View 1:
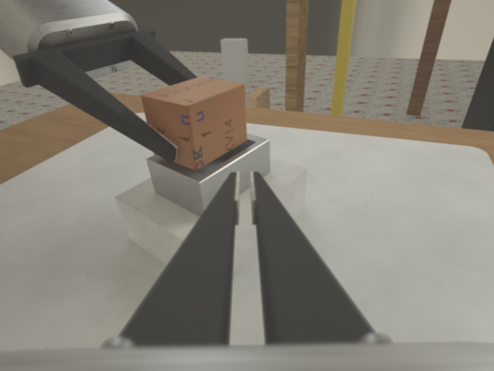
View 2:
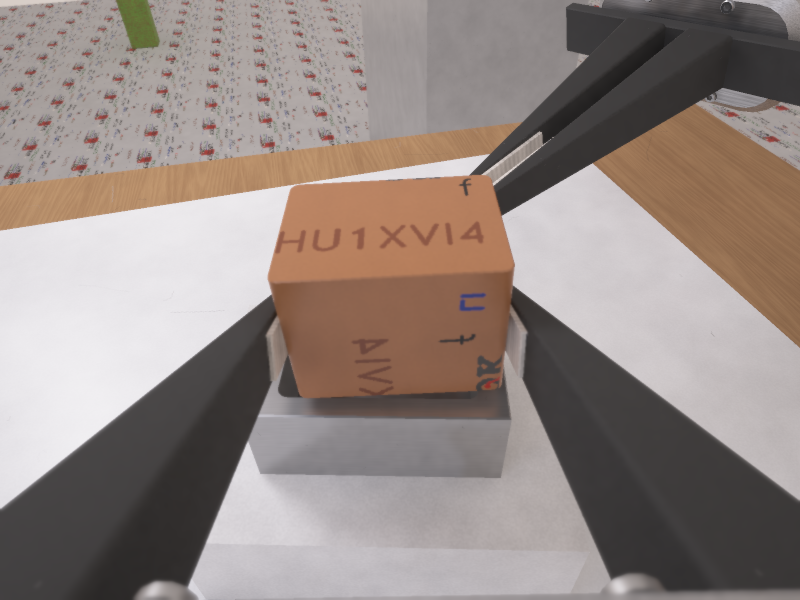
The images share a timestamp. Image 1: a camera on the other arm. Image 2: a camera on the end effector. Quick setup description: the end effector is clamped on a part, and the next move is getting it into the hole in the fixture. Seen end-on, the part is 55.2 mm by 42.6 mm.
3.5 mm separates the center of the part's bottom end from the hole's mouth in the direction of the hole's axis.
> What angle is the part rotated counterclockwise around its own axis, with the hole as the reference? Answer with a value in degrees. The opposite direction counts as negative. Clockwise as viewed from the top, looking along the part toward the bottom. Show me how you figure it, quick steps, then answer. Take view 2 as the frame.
Across its bottom, its midline runs from (306, 342) to (492, 333)
Matched to the hole, that would run from (307, 339) to (492, 337)
So it's rolled about 3° counterclockwise
Answer: 3
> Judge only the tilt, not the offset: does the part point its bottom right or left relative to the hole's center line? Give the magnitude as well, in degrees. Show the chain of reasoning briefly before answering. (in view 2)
Bottom at (399, 338)
30 mm back along its center line: (392, 257)
If it were straight, that would be at (395, 257)
The difference has a component of 3.0 px left
At about 3.84 px/mm, that's 3.0 / 3.84 = 0.8 mm
Its top leans asin(0.8 / 30) = 2° that way, so its bottom points right
Answer: right, 2°
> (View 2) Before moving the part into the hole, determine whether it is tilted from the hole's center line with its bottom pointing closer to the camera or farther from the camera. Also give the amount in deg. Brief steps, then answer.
Bottom at (399, 338)
30 mm back along its center line: (392, 257)
If it were straight, that would be at (395, 257)
The difference has a component of 0.2 px farther from the camera
At about 2.33 px/mm, that's 0.2 / 2.33 = 0.1 mm
Its top leans asin(0.1 / 30) = 0° that way
Answer: 0°
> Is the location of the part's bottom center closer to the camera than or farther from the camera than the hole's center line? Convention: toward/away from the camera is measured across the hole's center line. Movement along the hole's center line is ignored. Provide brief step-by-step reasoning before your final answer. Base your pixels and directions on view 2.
View 2: bottom at (399, 338), hole at (381, 341)
View 1: bottom at (202, 146), hole at (210, 149)
Let g be the gap along the axis, d the offset away from view 2's camera, and s the offset to the right in view 2
s ≈ 5.4 mm
In view 2 it looks 0.5 mm out along the axis: 0.7 g + 0.72 d - 0.02 s = 0.5
In view 1 it looks 2.2 mm out along the axis: 0.9 g - 0.3 d - 0.32 s = 2.2
Solving: g = 3.5 mm, d = -2.6 mm
Answer: closer
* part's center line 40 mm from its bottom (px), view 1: (194, 90)
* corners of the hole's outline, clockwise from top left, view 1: (160, 156), (215, 129), (257, 141), (203, 174)
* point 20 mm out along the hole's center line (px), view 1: (206, 123)
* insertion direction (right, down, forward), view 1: [0.06, 0.83, 0.55]
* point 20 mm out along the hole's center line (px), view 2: (377, 291)
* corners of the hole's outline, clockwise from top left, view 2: (301, 293), (469, 294), (479, 399), (275, 397)
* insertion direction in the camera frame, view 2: [0.03, 0.74, 0.68]
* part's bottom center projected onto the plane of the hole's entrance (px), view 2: (399, 346)
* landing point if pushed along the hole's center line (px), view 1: (202, 151)
